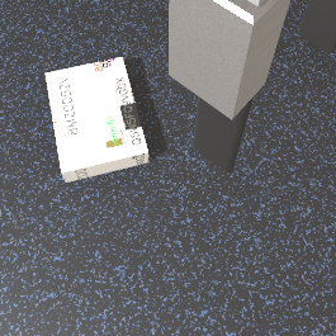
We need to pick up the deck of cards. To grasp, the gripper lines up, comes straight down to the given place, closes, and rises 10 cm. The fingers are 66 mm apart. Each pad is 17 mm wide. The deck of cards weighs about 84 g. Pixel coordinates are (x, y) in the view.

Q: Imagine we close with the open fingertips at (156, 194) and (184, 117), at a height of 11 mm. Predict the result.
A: The fingers miss it, and close on air.
